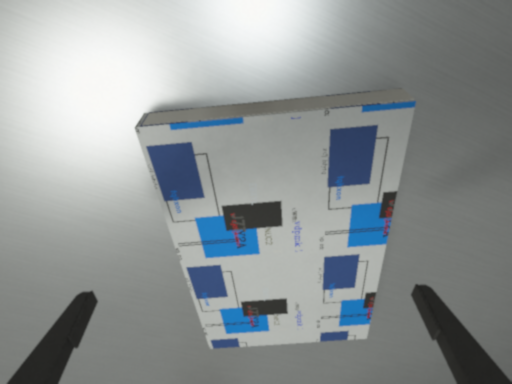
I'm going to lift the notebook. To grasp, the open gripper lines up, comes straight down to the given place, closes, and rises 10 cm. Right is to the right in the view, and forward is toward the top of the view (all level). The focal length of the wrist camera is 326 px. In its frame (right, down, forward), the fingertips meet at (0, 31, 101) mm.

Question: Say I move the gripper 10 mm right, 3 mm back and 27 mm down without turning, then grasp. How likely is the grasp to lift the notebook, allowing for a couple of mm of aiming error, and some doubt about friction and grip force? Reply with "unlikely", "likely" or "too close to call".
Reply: too close to call
